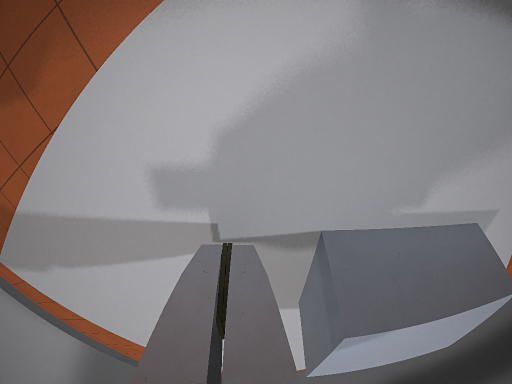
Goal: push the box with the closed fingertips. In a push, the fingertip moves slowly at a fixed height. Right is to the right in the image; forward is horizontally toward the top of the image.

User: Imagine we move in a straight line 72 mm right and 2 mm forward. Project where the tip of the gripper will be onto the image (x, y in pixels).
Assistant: (400, 244)

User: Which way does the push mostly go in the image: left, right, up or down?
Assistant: right

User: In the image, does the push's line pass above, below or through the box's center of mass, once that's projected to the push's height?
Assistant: Above it

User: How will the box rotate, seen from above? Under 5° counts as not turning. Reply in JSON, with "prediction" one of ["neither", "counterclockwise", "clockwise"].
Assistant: {"prediction": "clockwise"}

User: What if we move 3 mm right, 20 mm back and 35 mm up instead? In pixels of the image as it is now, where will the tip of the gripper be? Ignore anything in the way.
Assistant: (237, 357)

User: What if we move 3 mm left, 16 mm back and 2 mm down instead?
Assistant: (225, 273)

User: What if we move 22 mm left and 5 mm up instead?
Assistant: (170, 263)

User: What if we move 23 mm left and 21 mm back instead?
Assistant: (182, 280)
